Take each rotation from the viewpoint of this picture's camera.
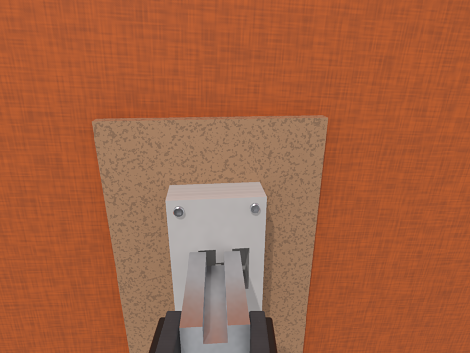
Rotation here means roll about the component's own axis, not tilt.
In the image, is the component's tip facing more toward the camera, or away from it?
Away
